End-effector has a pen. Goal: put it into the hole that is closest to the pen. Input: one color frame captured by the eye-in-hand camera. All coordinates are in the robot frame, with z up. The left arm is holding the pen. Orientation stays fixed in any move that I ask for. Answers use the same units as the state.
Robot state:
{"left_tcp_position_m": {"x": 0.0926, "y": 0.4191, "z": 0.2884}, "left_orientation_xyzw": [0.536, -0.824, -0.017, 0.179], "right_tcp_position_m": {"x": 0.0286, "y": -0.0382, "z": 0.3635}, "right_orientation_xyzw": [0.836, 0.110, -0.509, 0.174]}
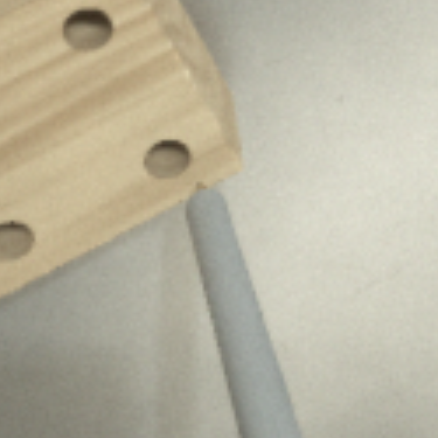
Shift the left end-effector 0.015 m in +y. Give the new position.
{"x": 0.0926, "y": 0.4341, "z": 0.2884}
